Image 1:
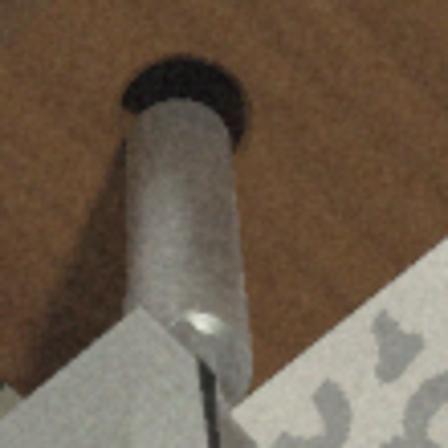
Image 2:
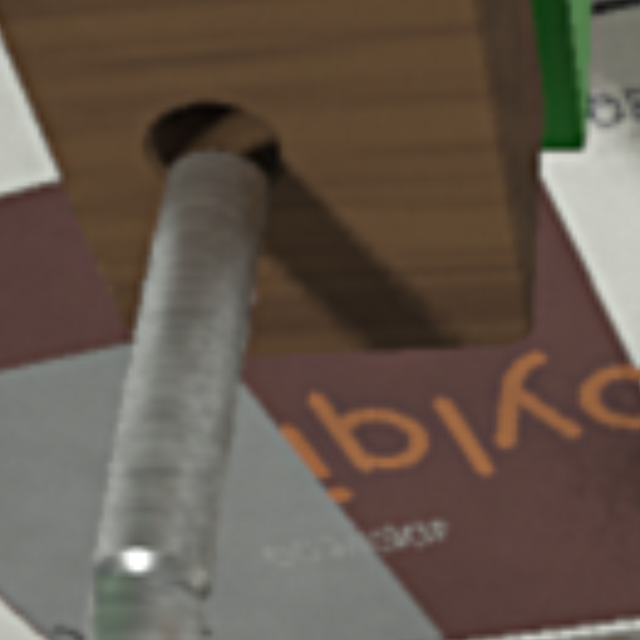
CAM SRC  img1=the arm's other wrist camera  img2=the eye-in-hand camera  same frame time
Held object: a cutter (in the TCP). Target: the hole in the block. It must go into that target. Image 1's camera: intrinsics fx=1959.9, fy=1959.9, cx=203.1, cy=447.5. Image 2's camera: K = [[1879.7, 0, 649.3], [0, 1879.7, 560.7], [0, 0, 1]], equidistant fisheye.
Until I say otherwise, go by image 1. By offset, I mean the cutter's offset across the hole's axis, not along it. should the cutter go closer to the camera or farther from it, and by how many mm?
closer to the camera, 0.8 mm
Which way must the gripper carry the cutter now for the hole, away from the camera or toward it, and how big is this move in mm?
Toward the camera, 0.8 mm.
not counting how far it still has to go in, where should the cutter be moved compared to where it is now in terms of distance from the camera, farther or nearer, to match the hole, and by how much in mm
nearer, 0.8 mm
